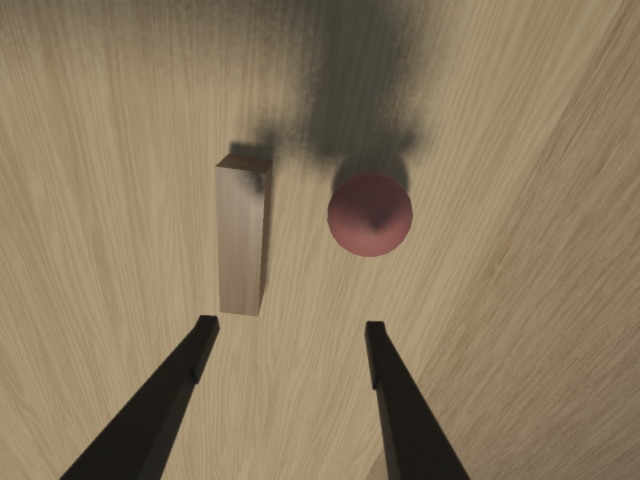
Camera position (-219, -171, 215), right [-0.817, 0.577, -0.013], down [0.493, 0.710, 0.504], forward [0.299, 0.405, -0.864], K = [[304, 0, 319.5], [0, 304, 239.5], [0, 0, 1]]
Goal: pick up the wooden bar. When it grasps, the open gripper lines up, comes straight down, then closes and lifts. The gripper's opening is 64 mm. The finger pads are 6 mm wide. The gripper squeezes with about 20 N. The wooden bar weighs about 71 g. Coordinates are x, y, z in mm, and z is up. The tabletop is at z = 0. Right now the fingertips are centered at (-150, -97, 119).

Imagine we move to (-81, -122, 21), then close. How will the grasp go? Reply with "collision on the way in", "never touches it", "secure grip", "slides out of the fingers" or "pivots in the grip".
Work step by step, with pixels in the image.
Open fingertips: (168, 244) and (253, 247)
Their height above the table: 21 mm
Way in: a finger hits the wooden bar at (252, 259).
Answer: collision on the way in
